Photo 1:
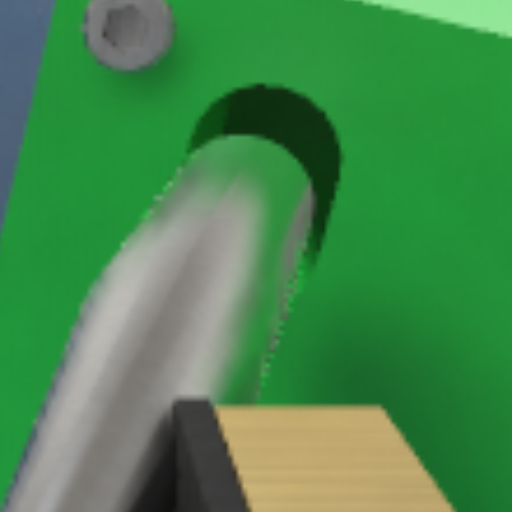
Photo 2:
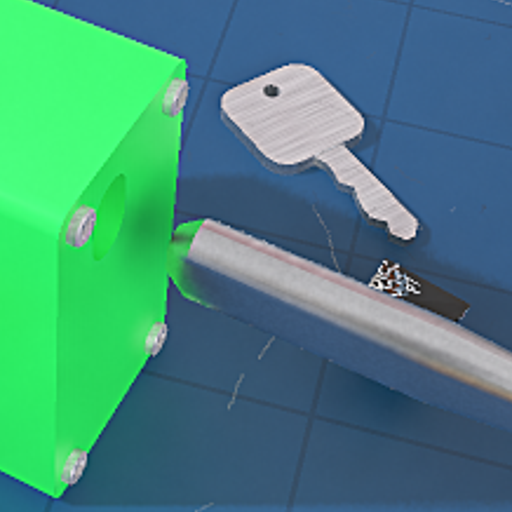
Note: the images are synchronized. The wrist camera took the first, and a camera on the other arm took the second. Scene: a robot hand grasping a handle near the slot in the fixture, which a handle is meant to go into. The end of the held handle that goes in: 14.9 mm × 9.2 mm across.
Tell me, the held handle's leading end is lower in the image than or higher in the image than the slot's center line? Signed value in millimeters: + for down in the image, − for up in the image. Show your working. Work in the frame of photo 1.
Leading end at (236, 237), slot at (253, 200)
Gap along the axis ≈ 11.5 mm
Pushed straight in, it lands at (251, 209)
Its miss has a component of 8.3 px down in the image
Scale that way ≈ 14.16 px/mm
Offset = 8.3 / 14.16 = 0.6 mm
Answer: 0.6
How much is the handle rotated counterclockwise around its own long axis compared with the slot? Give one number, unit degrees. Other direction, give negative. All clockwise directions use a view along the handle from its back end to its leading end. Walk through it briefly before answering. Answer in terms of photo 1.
Across its leading end, its midline runs from (195, 227) to (277, 248)
Matched to the slot, that would run from (195, 227) to (277, 248)
So it's rolled about 0°
Answer: 0
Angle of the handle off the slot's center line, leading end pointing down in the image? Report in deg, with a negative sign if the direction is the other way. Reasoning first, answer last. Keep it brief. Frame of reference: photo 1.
Leading end at (236, 237)
50 mm back along its center line: (137, 426)
If it were straight, that would be at (139, 420)
The difference has a component of 6.3 px down in the image
At about 20.58 px/mm, that's 6.3 / 20.58 = 0.3 mm
Its back end leans asin(0.3 / 50) = 0° that way
Answer: 0
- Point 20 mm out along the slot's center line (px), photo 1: (225, 251)
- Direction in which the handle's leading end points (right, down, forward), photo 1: [0.21, -0.20, 0.96]
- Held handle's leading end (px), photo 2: (174, 247)
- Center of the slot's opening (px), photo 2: (109, 217)
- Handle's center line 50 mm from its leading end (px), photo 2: (476, 378)
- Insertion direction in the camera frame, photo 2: [-0.89, -0.33, 0.31]
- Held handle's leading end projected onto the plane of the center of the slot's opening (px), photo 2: (109, 220)
